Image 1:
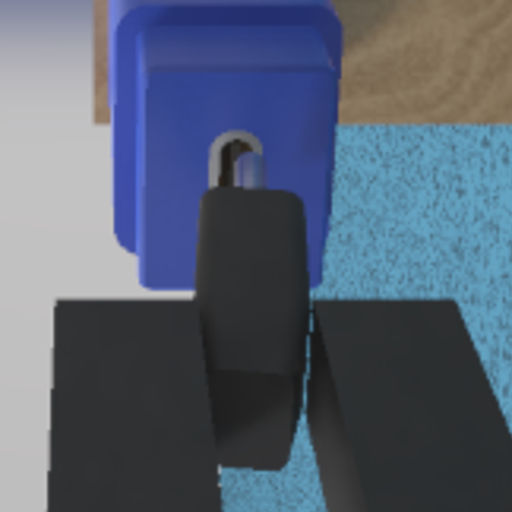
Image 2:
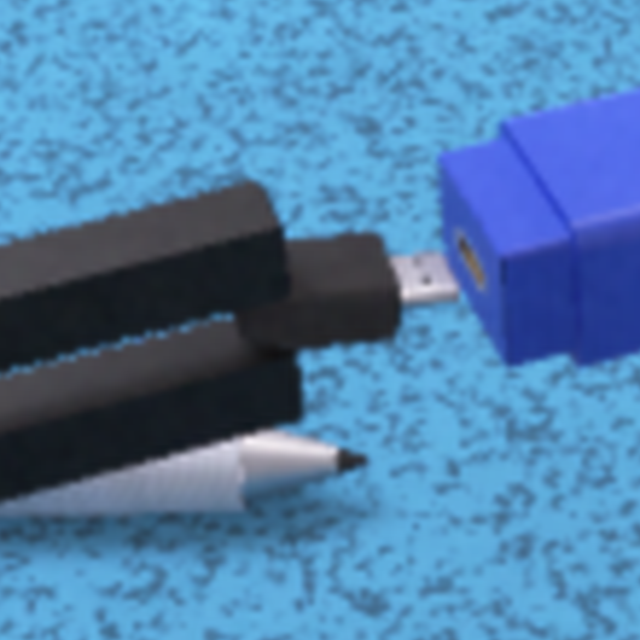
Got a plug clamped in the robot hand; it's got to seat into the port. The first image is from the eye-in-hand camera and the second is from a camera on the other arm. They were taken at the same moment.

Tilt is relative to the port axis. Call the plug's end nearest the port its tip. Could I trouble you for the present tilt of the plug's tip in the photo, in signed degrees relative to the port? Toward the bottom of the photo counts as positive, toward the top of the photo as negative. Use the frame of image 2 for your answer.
+8°
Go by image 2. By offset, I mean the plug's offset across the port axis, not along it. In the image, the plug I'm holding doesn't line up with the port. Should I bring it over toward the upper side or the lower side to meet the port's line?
upper
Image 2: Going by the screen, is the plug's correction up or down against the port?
The correction is up on the screen.
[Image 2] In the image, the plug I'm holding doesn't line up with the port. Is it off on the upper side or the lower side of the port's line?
lower
